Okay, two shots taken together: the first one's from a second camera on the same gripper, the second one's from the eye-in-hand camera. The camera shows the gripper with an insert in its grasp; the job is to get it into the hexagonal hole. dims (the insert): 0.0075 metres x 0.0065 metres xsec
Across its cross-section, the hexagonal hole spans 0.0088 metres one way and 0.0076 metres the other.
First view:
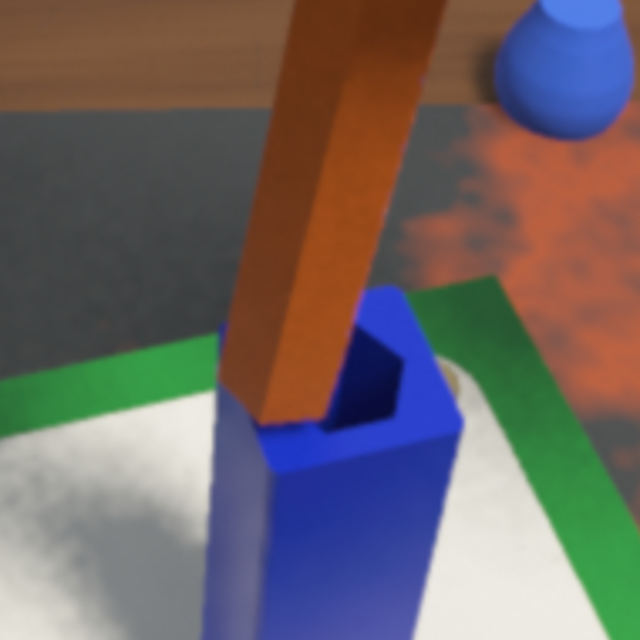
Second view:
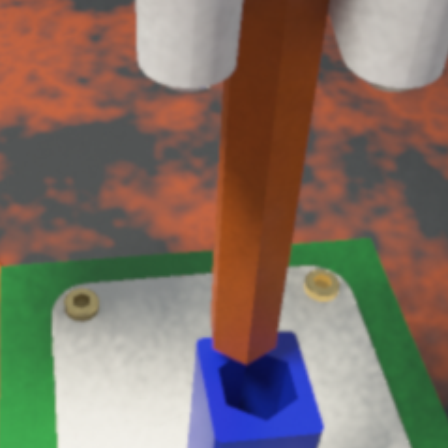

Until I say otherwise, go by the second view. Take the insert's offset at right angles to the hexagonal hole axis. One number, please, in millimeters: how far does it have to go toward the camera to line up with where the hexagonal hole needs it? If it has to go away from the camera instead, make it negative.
+3.8 mm

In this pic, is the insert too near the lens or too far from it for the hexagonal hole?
Too far

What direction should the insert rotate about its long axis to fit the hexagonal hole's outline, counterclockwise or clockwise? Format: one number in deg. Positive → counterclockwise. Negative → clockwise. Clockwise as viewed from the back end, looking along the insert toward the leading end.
6

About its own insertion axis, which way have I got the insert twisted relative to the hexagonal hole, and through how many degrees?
Clockwise, through 6 degrees.

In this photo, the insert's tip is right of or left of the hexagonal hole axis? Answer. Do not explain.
left

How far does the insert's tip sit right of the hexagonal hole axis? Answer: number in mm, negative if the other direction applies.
-2.4

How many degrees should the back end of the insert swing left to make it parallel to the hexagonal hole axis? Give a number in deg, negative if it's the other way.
-1

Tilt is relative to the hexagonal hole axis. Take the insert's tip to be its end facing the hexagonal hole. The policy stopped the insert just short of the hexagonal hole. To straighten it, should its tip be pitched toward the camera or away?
Its tip should be pitched toward the camera.

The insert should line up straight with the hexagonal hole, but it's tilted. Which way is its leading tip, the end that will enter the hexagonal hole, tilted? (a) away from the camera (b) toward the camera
a

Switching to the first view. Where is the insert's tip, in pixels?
(279, 372)

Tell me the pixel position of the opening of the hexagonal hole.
(338, 374)

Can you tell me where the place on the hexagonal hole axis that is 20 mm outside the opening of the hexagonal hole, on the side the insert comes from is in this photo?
(370, 146)

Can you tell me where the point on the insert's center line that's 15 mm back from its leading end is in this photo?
(320, 208)

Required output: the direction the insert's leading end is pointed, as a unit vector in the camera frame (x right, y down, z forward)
[-0.08, 0.74, 0.66]

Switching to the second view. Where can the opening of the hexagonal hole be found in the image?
(257, 383)

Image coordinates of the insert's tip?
(242, 332)

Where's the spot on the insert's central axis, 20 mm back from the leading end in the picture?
(254, 212)

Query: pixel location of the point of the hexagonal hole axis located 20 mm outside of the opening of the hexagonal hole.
(279, 257)

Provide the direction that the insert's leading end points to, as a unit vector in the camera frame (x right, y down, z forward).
[0.04, 0.71, 0.70]

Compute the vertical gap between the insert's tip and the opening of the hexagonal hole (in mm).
3.0

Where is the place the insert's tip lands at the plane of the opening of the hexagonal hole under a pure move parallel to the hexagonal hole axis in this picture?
(240, 349)

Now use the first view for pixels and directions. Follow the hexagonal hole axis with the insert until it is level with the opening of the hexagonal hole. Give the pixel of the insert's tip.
(276, 402)

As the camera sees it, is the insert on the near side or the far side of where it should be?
the near side

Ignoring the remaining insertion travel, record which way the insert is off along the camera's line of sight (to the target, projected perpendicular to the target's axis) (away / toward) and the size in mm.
Toward, 2.7 mm
